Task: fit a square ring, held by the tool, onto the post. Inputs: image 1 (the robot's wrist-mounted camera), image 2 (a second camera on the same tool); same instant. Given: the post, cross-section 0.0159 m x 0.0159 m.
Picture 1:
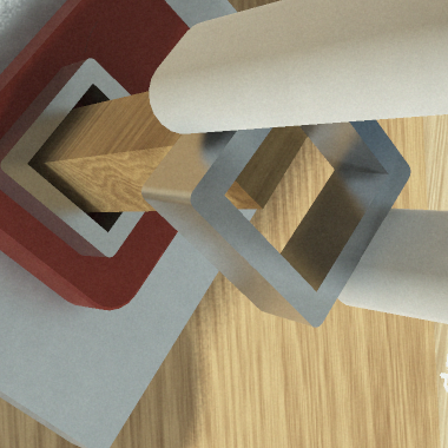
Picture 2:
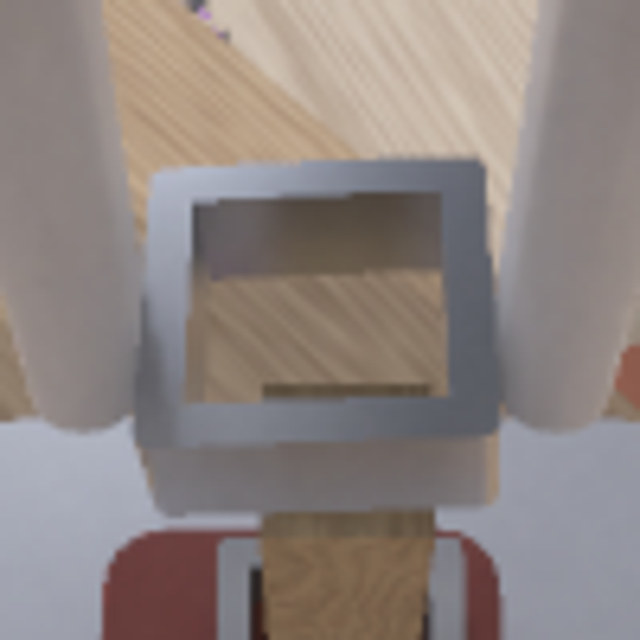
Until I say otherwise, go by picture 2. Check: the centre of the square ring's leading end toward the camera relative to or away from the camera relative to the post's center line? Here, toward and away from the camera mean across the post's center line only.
away

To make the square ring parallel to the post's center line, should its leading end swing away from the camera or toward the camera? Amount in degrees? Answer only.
away, 5°

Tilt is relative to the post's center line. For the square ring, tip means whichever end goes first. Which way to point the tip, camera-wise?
Away from the camera.

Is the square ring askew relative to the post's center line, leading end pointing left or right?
right

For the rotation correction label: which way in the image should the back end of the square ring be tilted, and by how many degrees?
Right, 4°

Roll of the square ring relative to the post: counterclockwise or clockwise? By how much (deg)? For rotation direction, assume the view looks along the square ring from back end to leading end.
0°
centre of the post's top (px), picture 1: (256, 138)
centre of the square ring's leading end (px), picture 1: (260, 178)
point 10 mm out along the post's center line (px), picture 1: (297, 133)
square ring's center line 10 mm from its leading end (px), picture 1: (305, 182)
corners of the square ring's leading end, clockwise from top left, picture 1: (256, 35), (359, 166), (264, 315), (136, 192)
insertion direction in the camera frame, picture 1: [-0.68, 0.04, 0.74]
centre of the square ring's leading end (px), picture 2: (325, 370)
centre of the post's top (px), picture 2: (347, 458)
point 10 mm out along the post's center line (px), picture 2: (348, 407)
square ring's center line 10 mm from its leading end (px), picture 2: (317, 305)
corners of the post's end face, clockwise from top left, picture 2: (261, 383), (431, 383), (435, 538), (259, 537)
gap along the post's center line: 4.5 mm
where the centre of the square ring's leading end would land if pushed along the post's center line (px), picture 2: (325, 393)
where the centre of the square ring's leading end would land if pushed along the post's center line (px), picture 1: (242, 179)

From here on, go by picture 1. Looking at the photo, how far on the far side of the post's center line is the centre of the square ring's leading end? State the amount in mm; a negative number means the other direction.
-3.5

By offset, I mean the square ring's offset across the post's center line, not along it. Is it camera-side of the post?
Yes.
